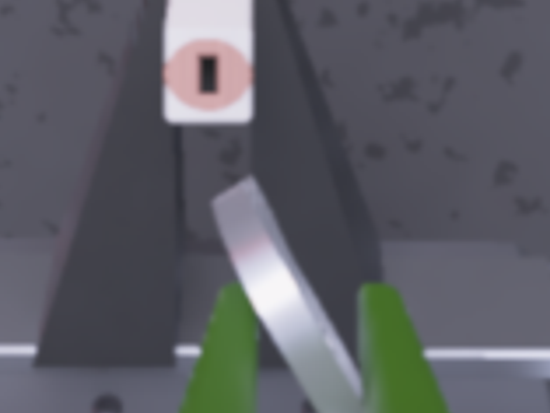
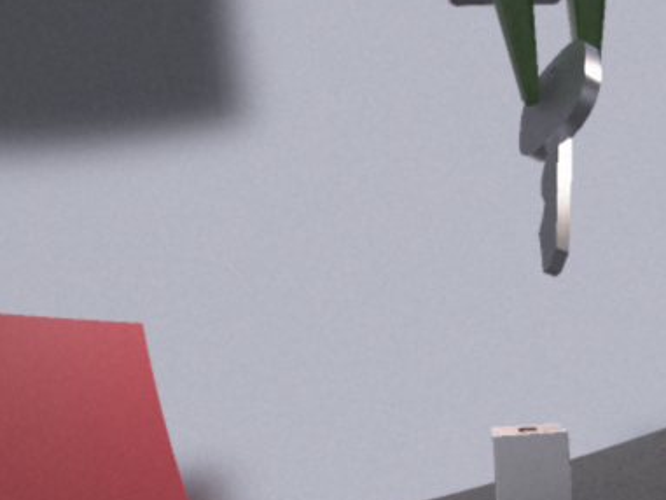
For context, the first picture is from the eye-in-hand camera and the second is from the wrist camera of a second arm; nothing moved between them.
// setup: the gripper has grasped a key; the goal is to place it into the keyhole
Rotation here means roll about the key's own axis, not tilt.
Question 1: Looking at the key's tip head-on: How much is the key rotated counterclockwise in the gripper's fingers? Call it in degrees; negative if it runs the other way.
-30
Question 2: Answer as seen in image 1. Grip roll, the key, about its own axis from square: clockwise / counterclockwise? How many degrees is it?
30° counterclockwise
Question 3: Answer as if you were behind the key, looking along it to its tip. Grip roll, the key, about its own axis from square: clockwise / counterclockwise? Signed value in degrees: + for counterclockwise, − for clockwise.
30
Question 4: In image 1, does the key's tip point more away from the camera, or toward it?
Away
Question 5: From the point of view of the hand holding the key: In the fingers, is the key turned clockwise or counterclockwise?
Counterclockwise
